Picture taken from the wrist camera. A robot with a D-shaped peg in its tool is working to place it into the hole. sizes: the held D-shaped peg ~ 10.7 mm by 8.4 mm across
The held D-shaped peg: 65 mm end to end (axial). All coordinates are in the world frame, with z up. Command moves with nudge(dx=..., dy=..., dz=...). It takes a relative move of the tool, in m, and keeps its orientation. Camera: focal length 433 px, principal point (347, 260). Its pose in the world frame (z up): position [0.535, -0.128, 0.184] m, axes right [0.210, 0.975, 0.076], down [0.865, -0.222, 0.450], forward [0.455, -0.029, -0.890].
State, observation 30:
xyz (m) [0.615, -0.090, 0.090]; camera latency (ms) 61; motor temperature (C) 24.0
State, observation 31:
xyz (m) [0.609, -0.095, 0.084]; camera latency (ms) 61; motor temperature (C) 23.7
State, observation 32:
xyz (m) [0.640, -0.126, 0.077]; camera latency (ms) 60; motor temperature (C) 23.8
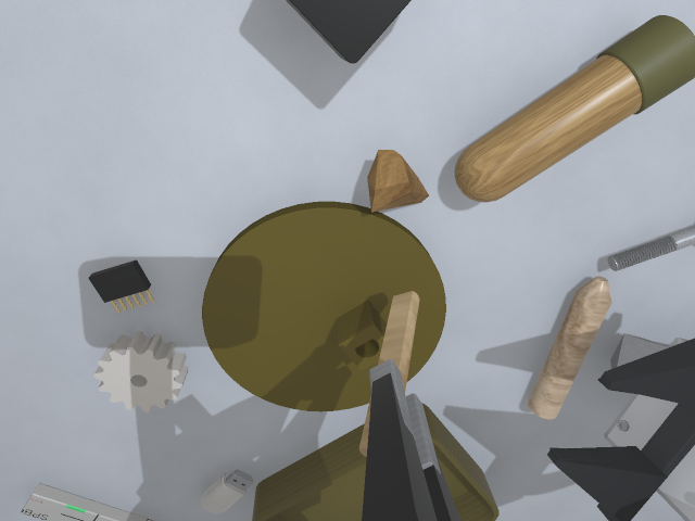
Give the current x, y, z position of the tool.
[0.640, -0.126, 0.077]
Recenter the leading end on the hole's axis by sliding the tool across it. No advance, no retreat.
nudge(dx=0.027, dy=-0.020, dz=0.000)
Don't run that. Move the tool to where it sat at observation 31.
nudge(dx=-0.031, dy=0.031, dz=0.007)
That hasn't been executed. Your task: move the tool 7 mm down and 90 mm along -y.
nudge(dx=0.000, dy=-0.090, dz=-0.007)
